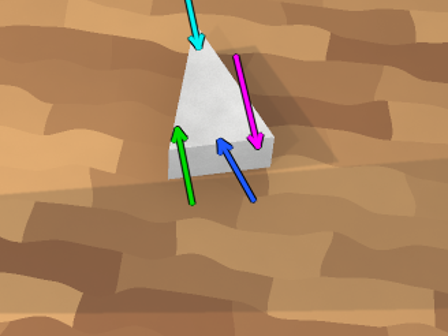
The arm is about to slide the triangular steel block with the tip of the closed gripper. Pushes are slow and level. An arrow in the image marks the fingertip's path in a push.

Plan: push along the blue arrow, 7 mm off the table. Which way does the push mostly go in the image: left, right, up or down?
up

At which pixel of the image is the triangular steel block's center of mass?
(211, 116)

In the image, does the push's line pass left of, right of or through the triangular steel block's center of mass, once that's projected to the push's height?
Through it

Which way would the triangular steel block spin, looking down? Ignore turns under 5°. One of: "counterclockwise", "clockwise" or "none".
none
